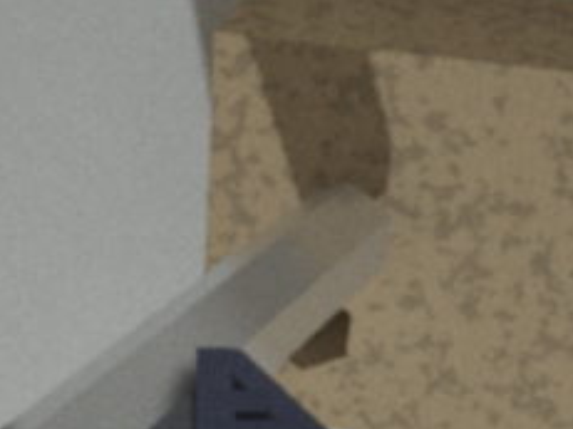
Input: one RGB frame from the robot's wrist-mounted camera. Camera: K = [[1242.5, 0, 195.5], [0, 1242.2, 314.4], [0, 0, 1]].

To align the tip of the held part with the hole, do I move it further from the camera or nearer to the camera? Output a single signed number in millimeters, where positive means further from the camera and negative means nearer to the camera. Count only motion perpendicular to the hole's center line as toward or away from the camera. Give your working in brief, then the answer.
Tip at (348, 229), hole at (306, 328)
Gap along the axis ≈ 2.8 mm
Pushed straight in, it lands at (351, 219)
Its miss has a component of 117.5 px nearer to the camera
Scale that way ≈ 7.5 px/mm
Offset = 117.5 / 7.5 = 15.7 mm
Final answer: 15.7
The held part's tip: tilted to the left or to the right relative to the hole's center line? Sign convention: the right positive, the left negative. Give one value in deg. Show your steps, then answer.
Tip at (348, 229)
30 mm back along its center line: (208, 346)
If it were straight, that would be at (301, 366)
The difference has a component of 94.3 px to the left
At about 10.73 px/mm, that's 94.3 / 10.73 = 8.8 mm
Its tail end leans asin(8.8 / 30) = 17° that way, so its tip points to the right
Final answer: 17
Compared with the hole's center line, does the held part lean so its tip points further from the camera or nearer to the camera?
nearer
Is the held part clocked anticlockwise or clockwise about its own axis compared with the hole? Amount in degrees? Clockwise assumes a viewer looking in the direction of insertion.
anticlockwise, 2 degrees
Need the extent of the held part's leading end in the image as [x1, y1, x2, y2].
[306, 183, 391, 274]
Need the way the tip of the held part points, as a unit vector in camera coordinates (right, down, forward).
[0.53, -0.42, 0.74]
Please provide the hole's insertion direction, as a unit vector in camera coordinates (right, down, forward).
[0.25, -0.48, 0.84]
